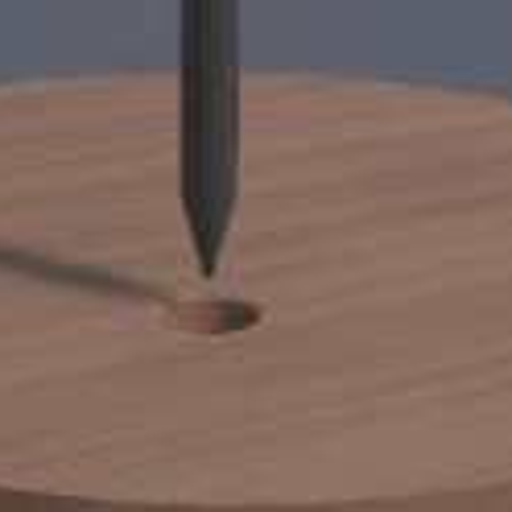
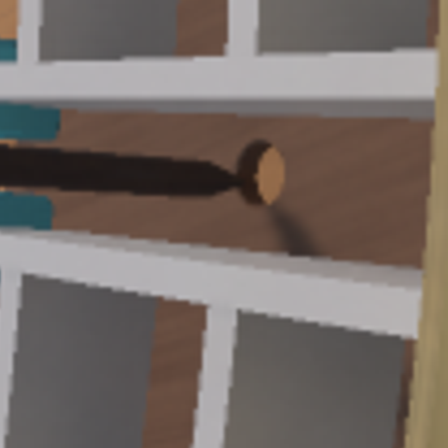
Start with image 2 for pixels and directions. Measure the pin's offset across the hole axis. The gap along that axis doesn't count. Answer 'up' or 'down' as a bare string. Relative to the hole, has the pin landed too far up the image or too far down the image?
down
